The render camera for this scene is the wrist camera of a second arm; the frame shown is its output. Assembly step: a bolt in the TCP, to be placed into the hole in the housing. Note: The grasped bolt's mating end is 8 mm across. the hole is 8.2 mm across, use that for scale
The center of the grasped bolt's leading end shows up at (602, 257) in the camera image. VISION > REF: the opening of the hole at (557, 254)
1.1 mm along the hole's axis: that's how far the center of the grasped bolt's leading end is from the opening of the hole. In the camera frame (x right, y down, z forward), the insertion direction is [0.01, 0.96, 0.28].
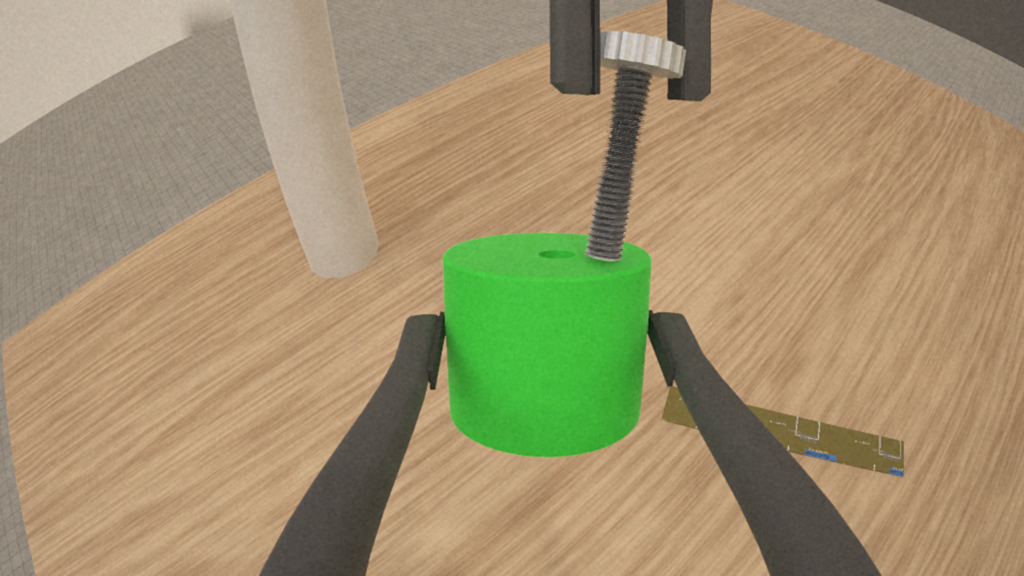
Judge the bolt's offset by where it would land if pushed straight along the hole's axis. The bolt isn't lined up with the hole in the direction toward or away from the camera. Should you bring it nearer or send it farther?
Farther
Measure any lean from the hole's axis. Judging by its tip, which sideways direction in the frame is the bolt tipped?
Left
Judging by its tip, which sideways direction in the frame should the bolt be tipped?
Right
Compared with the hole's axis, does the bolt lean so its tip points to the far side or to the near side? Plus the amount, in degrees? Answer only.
1° to the near side
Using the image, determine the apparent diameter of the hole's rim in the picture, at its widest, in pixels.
38
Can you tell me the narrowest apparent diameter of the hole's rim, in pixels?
8
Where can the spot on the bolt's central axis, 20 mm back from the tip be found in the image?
(619, 161)
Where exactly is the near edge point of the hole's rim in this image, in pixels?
(556, 258)
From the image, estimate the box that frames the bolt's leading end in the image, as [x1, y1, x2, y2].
[584, 252, 621, 262]
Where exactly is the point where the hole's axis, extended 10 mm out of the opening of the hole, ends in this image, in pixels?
(557, 209)
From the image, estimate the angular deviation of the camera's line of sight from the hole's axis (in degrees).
77
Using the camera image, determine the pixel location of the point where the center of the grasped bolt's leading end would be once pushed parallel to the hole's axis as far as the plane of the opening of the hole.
(602, 262)
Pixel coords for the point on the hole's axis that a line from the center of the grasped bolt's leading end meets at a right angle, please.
(557, 249)
